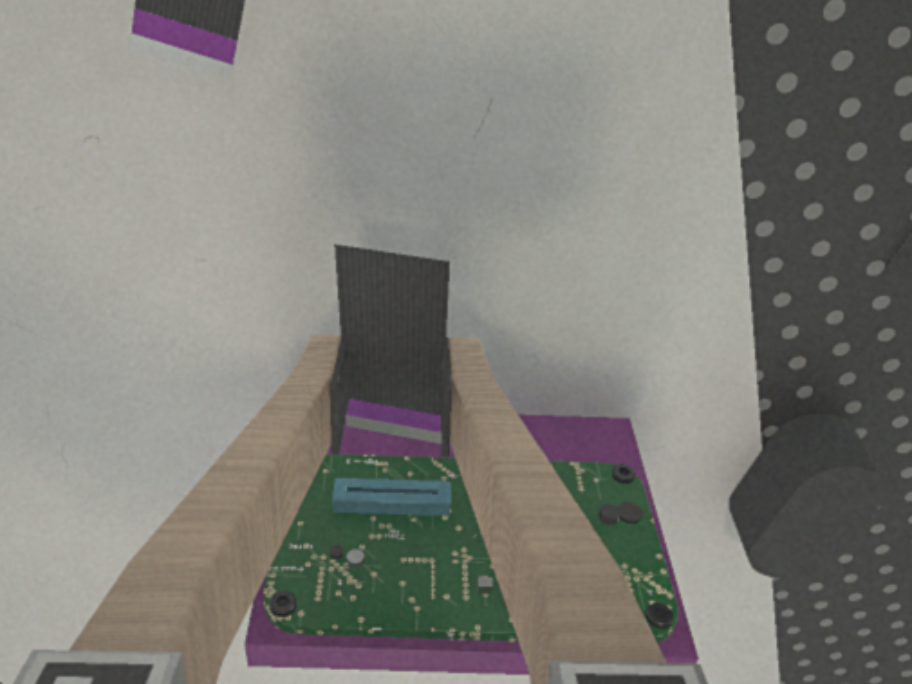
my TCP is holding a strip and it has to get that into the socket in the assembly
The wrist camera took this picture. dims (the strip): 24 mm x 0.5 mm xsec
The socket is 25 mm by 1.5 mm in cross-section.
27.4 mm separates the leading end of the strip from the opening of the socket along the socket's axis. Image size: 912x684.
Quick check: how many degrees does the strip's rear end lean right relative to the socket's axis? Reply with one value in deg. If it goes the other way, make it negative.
-1
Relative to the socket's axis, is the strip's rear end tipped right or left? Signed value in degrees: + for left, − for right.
1
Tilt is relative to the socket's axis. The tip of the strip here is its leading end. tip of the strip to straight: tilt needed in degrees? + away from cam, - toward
-5°
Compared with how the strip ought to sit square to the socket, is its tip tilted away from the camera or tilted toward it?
Away from the camera
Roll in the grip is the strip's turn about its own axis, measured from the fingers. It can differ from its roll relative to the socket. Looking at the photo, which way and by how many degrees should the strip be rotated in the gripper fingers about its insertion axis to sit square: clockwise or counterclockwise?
counterclockwise, 13°
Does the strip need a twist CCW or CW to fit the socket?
It needs a 13° twist CCW.
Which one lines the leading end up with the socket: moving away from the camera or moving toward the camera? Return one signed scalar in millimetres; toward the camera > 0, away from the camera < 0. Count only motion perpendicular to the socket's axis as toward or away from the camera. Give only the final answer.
-6.8
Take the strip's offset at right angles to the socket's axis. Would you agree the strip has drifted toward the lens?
Yes
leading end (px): (393, 433)
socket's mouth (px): (392, 489)
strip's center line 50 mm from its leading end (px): (391, 272)
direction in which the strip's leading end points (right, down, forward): [-0.01, 0.74, 0.68]
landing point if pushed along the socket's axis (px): (392, 508)
